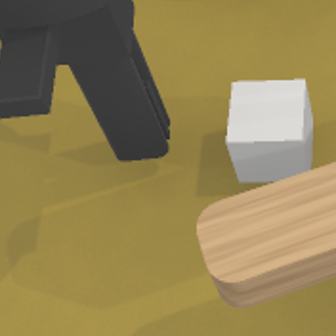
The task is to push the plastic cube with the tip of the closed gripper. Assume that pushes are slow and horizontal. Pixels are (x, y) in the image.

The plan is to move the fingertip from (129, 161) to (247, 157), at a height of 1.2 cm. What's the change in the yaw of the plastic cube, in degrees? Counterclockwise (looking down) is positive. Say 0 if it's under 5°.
27
